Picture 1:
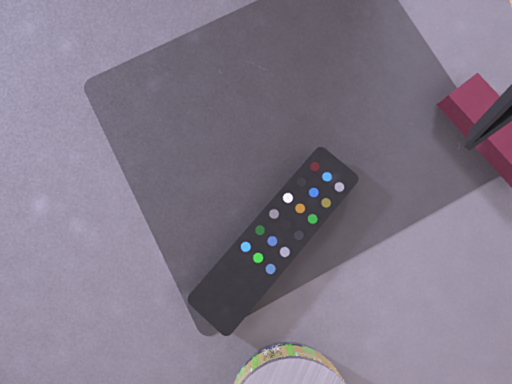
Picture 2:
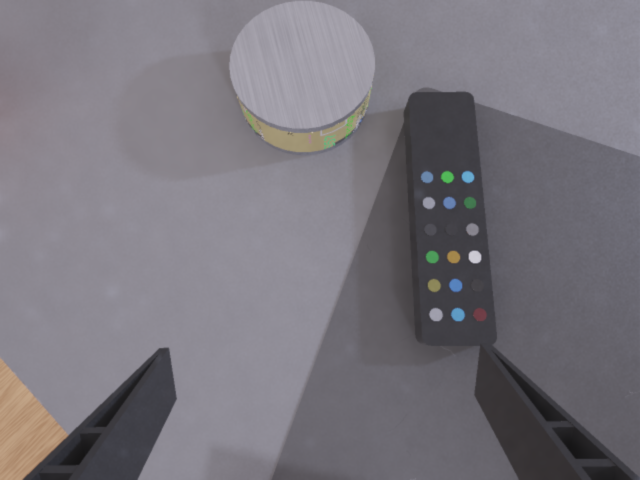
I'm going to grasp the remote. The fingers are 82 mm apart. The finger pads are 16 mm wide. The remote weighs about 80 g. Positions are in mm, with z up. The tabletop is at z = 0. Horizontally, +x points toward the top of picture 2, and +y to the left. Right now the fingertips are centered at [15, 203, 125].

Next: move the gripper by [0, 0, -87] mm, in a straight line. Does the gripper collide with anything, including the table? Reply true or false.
false

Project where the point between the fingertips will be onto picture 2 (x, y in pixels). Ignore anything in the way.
[324, 352]

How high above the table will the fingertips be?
38 mm
